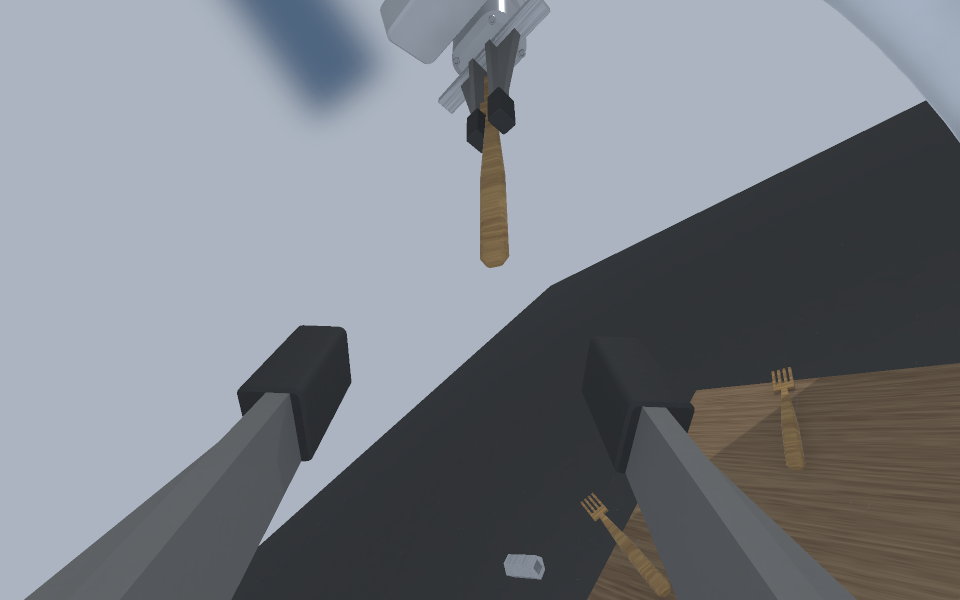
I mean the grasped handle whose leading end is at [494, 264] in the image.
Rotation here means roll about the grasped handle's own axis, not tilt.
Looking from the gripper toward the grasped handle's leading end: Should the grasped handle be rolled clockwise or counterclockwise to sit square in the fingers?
clockwise
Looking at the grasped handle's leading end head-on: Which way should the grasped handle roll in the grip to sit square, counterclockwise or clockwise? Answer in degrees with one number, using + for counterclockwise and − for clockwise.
27
